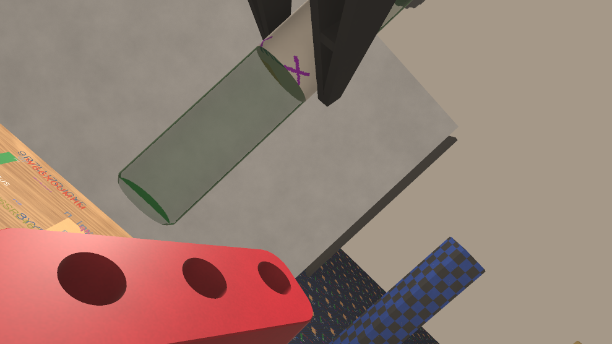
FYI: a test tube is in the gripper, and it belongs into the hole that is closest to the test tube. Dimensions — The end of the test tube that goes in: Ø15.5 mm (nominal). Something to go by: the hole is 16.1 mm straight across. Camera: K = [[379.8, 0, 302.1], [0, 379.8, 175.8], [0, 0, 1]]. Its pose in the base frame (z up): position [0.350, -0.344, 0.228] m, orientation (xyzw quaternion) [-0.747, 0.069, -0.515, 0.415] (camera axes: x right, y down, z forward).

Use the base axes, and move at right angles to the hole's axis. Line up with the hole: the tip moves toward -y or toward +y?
+y
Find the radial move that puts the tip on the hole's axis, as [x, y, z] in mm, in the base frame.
[3.2, 2.7, 0.5]
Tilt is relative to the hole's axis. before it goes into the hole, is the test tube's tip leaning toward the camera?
yes
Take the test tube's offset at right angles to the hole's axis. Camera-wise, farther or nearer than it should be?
Nearer
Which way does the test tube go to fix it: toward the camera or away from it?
Away from the camera, 4.1 mm.
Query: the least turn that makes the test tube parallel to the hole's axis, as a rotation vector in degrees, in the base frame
[6, -19, 1]
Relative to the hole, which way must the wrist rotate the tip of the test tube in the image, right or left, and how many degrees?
Right, 11 degrees
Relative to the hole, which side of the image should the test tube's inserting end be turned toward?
Right
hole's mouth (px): [93, 277]
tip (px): [144, 201]
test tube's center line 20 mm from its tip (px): [214, 136]
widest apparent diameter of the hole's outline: 71 px
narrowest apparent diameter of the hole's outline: 50 px
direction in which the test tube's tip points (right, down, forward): [-0.72, 0.69, -0.07]
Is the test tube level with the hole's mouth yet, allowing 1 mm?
no
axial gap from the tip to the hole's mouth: 2.72 cm
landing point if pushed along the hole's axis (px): [82, 286]
